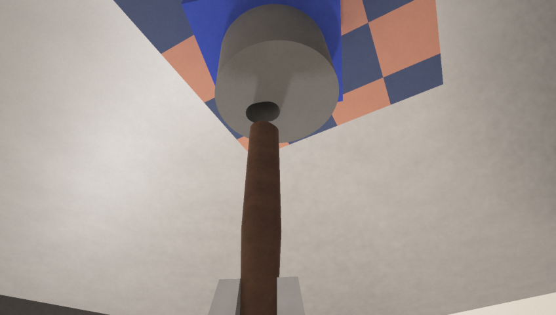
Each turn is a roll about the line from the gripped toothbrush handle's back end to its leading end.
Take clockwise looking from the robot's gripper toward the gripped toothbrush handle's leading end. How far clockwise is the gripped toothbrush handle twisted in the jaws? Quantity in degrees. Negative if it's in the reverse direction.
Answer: +22

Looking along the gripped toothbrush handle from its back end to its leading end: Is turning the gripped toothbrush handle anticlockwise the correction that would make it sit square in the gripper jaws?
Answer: yes
